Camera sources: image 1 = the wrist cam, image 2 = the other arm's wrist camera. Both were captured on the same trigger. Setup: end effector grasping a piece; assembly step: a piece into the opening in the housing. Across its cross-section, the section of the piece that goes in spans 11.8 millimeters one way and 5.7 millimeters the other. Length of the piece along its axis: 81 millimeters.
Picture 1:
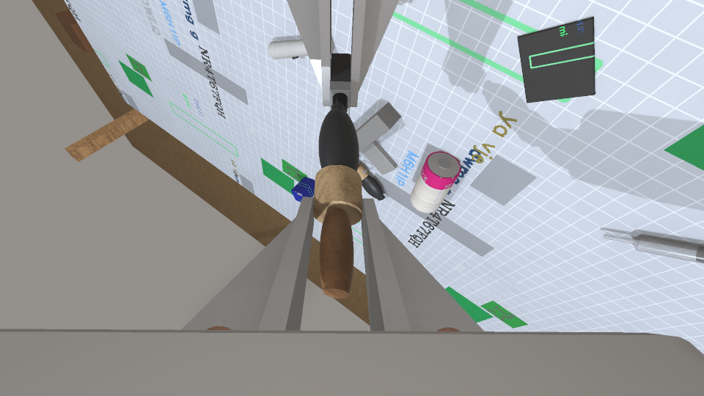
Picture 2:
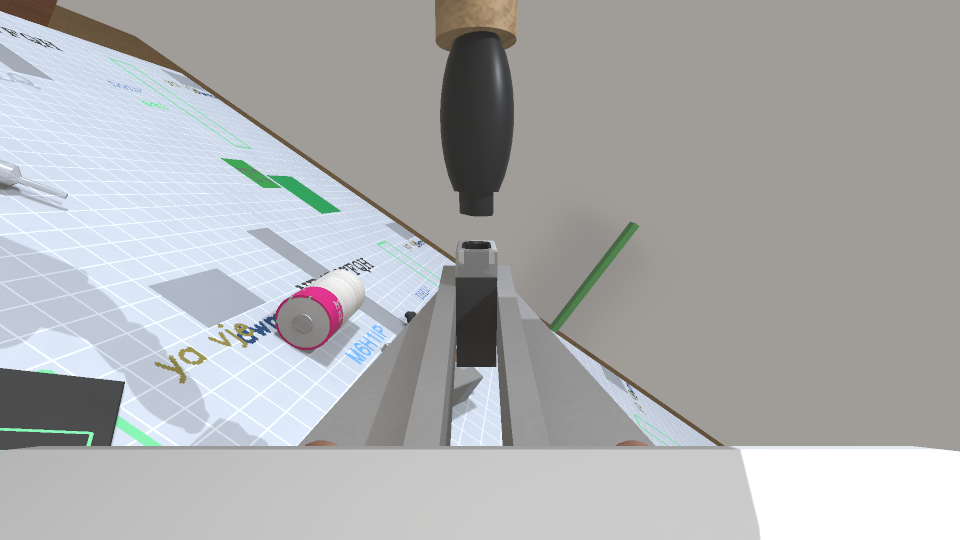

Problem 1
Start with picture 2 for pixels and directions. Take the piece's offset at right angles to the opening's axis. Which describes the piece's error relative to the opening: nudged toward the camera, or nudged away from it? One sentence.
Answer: It's nudged toward the camera.
